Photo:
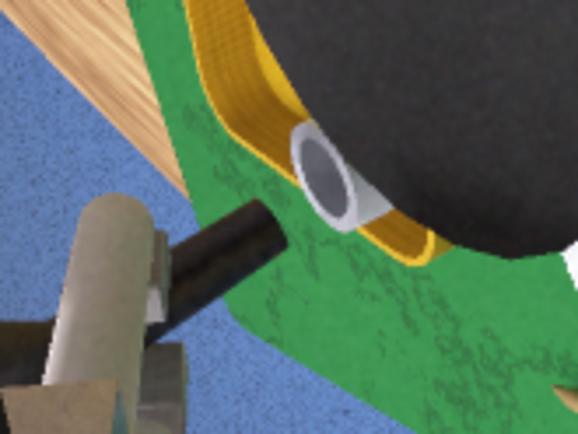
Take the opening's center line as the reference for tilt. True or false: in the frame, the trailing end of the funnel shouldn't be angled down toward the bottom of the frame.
True
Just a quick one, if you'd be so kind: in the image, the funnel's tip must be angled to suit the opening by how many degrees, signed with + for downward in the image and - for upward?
+7°
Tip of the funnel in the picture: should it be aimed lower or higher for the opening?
lower
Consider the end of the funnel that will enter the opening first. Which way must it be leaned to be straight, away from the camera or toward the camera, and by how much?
Away from the camera, 5°
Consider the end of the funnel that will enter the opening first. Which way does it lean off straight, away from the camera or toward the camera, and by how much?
Toward the camera, 5°
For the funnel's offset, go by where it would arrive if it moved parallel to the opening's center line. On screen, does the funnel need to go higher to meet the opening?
Yes
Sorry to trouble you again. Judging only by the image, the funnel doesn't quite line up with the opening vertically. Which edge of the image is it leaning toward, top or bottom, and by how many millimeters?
Bottom, 2.9 mm
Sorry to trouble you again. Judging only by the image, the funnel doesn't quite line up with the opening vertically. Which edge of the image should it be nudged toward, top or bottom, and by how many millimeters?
Top, 2.9 mm
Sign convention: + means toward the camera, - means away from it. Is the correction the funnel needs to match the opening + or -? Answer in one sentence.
The correction is -.
